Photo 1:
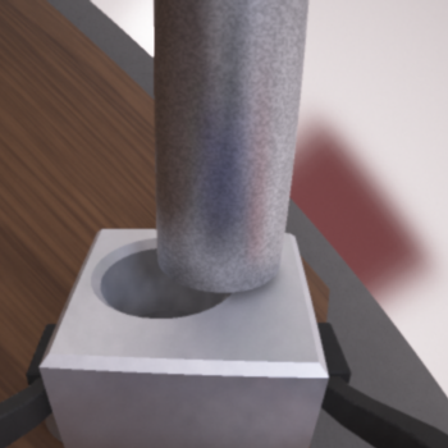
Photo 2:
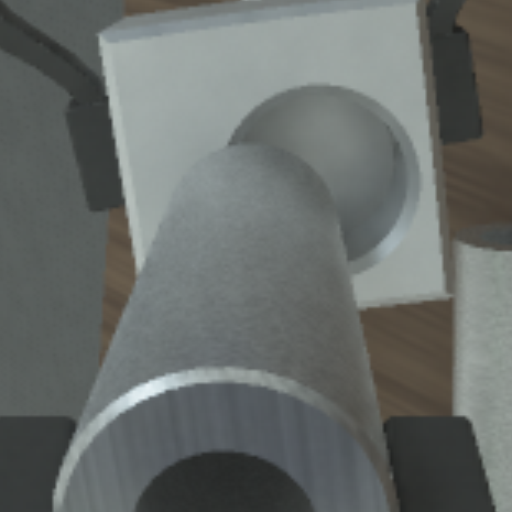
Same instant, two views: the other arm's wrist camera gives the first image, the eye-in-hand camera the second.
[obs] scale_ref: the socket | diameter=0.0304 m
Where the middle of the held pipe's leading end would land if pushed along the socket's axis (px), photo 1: (218, 261)
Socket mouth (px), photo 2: (320, 184)
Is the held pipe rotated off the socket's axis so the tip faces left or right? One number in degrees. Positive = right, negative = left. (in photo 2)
1
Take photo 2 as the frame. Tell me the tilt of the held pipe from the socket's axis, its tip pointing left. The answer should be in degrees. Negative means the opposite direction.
-1
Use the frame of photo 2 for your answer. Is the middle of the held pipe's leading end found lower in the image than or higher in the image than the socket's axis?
Lower
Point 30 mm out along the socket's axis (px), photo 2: (331, 223)
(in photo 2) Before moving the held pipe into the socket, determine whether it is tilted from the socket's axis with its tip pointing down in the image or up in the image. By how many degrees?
0°
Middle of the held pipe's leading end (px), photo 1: (219, 256)
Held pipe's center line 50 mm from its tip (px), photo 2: (244, 314)
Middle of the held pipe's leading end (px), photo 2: (251, 228)
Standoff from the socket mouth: 1.2 mm
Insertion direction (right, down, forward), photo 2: [0.01, -0.38, 0.92]
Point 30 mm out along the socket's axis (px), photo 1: (159, 148)
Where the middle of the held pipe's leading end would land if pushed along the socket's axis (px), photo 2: (251, 227)
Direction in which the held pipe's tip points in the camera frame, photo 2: [0.03, -0.38, 0.92]
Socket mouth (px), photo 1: (164, 272)
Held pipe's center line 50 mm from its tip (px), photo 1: (229, 42)
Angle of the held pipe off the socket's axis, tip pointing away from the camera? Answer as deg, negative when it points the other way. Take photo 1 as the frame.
0
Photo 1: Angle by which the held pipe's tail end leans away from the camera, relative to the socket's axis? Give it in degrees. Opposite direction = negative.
0
